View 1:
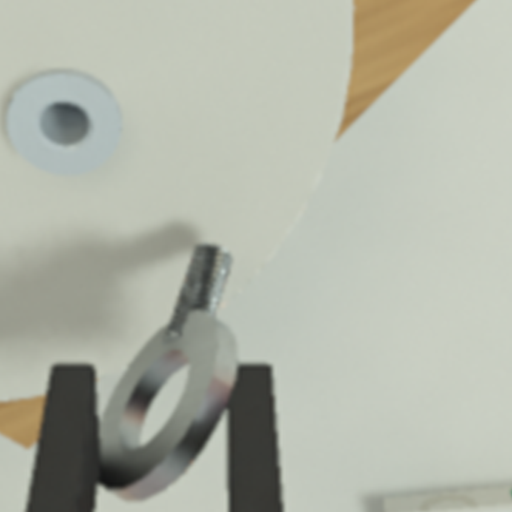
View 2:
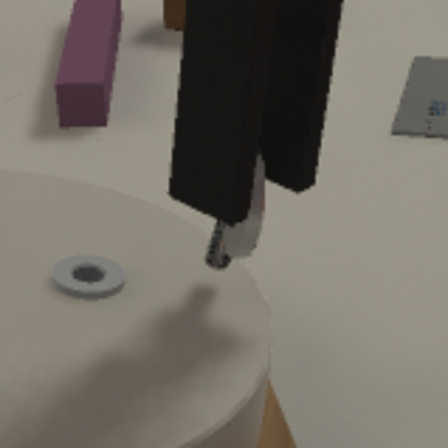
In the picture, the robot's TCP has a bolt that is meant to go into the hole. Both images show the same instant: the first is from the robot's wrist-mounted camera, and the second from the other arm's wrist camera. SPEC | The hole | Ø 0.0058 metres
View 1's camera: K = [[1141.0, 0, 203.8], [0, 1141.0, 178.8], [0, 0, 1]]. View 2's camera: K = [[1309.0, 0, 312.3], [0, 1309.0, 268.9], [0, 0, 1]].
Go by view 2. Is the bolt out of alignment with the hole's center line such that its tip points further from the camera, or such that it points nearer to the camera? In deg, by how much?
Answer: Further, 26°

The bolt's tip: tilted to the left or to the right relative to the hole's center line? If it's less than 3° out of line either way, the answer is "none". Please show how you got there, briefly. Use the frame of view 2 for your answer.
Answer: Tip at (217, 259)
10 mm back along its center line: (228, 228)
If it were straight, that would be at (223, 211)
The difference has a component of 6.0 px to the right
At about 5.53 px/mm, that's 6.0 / 5.53 = 1.1 mm
Its back end leans asin(1.1 / 10) = 6° that way, so its tip points to the left
=> Left

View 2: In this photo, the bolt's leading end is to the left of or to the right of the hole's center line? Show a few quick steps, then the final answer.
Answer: Tip at (217, 259), hole at (88, 272)
Gap along the axis ≈ 3.2 mm
Pushed straight in, it lands at (215, 274)
Its miss has a component of 126.6 px to the right
Scale that way ≈ 5.45 px/mm
Offset = 126.6 / 5.45 = 23.2 mm
=> Right

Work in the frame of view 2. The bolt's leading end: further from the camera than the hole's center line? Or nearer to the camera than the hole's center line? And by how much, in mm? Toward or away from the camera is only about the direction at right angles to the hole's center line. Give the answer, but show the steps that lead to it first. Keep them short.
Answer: View 2: tip at (217, 259), hole at (88, 272)
View 1: tip at (213, 253), hole at (64, 126)
Let g be the gap along the axis, d the offset away from view 2's camera, and s the offset to the right in view 2
s ≈ 23.2 mm
In view 2 it looks 4.0 mm out along the axis: 0.86 g + 0.5 d - 0.03 s = 4.0
In view 1 it looks 11.0 mm out along the axis: 0.48 g - 0.71 d + 0.52 s = 11.0
Solving: g = 3.3 mm, d = 3.7 mm
=> Further, 3.7 mm
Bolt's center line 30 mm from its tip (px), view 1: (138, 481)
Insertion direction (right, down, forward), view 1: [0.00, -0.51, 0.86]
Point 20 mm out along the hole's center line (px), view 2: (95, 174)
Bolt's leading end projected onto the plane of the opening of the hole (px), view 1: (213, 238)

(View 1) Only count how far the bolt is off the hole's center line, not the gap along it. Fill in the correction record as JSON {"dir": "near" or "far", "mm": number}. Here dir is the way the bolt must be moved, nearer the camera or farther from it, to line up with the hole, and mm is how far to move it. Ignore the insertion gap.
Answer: {"dir": "near", "mm": 13.8}

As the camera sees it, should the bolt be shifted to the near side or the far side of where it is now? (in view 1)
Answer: the near side
